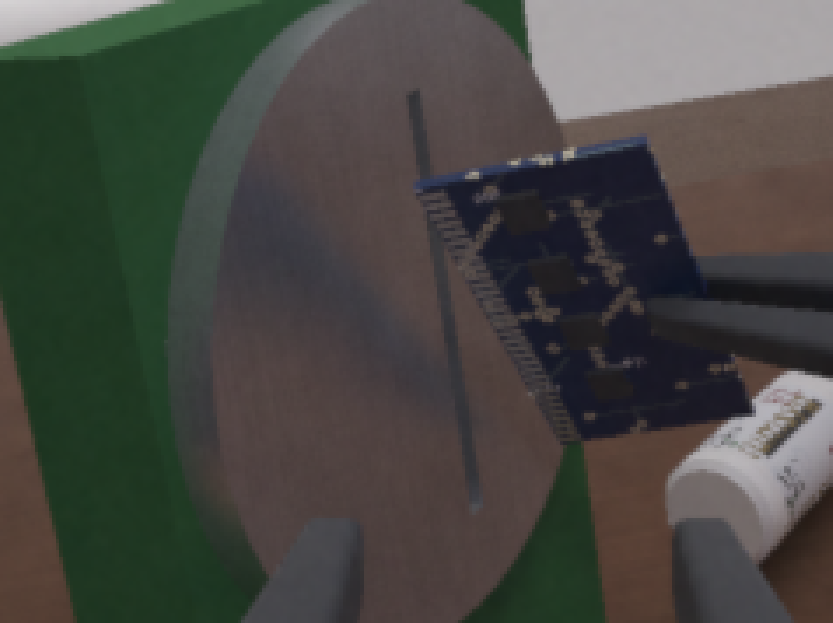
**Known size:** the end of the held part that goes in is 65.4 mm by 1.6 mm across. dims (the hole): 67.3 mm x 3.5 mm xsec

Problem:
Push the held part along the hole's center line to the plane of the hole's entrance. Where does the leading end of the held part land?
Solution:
(444, 322)
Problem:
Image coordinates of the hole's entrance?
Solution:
(446, 308)
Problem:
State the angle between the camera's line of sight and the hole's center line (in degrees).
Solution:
57°
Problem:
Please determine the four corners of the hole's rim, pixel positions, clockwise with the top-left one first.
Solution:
(406, 94), (419, 88), (483, 505), (472, 515)
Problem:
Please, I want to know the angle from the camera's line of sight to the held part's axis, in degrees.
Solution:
73°
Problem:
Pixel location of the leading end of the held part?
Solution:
(494, 325)
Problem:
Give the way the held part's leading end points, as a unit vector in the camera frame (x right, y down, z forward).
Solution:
[-0.95, 0.18, 0.26]
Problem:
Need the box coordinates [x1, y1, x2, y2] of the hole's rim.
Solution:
[406, 88, 483, 515]
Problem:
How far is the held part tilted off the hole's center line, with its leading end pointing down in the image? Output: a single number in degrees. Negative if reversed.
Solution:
13
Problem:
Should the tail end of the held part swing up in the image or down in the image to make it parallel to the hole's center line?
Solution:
down
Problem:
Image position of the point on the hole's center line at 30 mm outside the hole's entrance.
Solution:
(623, 320)
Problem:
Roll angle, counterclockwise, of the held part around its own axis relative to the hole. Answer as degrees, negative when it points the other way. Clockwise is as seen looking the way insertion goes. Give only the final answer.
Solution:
35
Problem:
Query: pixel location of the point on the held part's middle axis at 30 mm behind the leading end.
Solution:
(691, 291)
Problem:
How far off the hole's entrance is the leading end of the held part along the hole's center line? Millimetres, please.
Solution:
8.8 mm
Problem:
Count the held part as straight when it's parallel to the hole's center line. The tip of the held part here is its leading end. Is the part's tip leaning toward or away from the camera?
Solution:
It's leaning toward the camera.
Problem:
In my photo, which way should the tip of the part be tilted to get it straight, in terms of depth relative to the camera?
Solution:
Away from the camera
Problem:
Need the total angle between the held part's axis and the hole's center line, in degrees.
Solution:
19°
